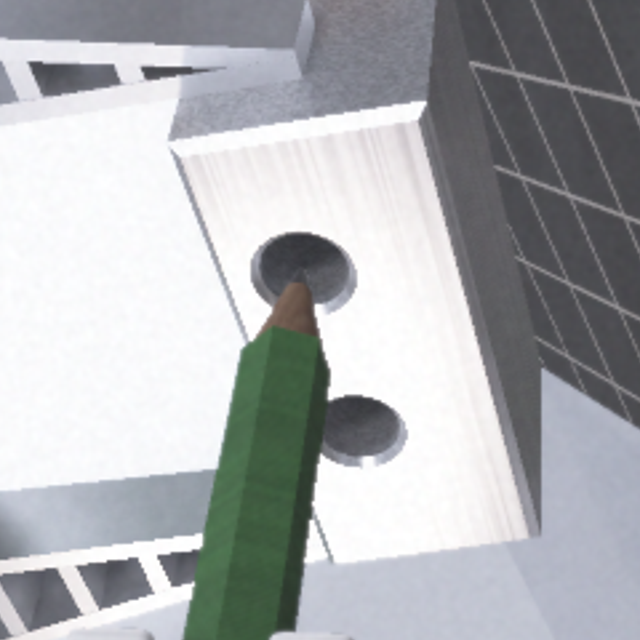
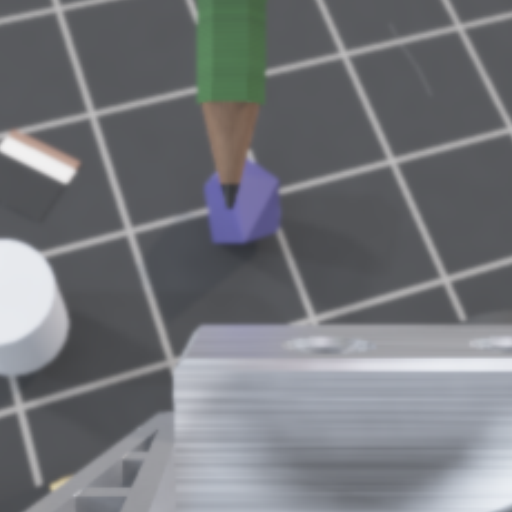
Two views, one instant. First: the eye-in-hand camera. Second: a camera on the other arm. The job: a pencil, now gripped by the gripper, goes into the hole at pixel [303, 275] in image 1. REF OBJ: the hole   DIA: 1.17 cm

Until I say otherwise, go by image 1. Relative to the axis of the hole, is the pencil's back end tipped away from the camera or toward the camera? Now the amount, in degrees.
Away, 1°
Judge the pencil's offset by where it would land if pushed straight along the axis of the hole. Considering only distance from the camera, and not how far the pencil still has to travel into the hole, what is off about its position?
It is too close to the camera
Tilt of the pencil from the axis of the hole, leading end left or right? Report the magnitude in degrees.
0°
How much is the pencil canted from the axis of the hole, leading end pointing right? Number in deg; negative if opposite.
0
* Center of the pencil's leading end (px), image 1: [301, 271]
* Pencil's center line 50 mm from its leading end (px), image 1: [245, 601]
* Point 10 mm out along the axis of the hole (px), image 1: [295, 324]
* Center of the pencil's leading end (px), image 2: [230, 209]
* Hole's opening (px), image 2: [328, 345]
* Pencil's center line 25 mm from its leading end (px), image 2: [231, 38]
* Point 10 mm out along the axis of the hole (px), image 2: [329, 277]
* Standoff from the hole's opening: 20 mm
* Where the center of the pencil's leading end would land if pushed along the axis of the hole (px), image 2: [230, 338]
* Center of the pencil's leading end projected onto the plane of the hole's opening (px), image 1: [317, 174]
